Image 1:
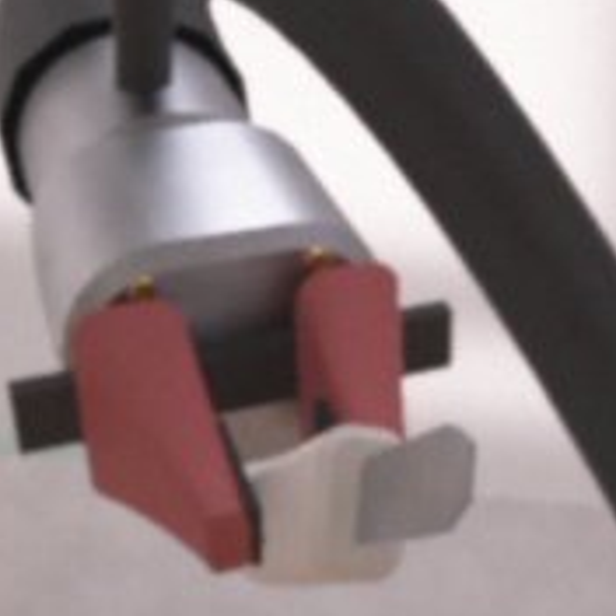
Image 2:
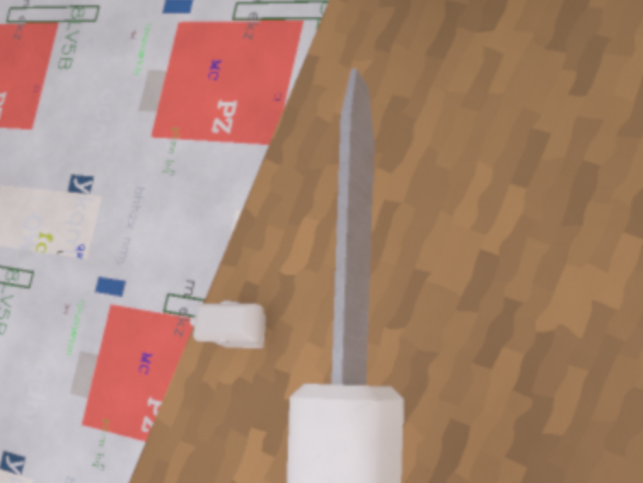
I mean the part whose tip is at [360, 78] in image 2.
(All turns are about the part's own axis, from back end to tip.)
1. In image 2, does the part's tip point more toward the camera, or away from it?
Away
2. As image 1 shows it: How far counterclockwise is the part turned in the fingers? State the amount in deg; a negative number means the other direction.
-18.7
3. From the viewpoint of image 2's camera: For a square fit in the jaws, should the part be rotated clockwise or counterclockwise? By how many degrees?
Clockwise, 18.7°
